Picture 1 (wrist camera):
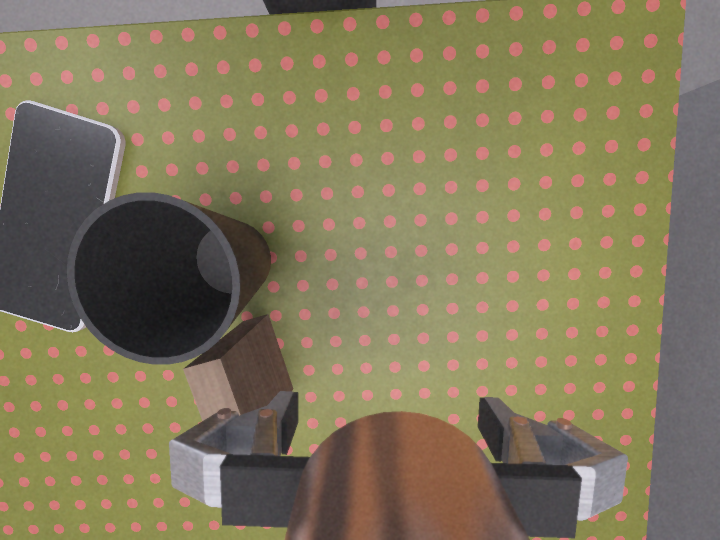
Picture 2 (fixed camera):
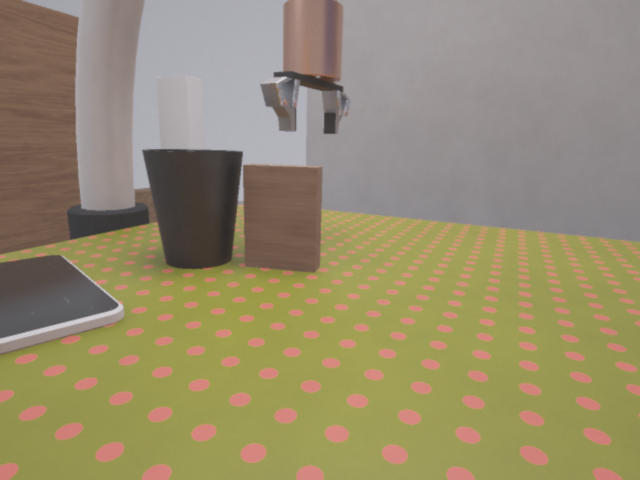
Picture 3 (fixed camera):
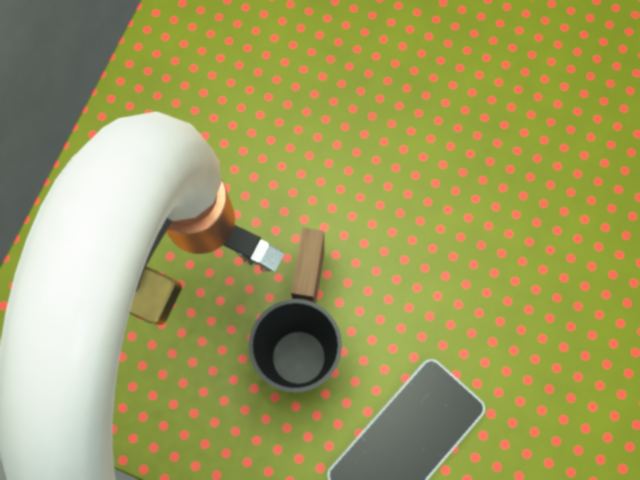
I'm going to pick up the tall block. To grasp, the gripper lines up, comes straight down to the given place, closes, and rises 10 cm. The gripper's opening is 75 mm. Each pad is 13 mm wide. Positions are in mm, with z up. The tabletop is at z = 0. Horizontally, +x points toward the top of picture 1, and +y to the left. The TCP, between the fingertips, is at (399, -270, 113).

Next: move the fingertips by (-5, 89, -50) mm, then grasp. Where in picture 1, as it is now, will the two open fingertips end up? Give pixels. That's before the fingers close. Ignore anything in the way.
(161, 366) and (292, 369)

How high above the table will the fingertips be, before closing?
63 mm

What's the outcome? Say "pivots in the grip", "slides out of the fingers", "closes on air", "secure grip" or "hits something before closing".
secure grip
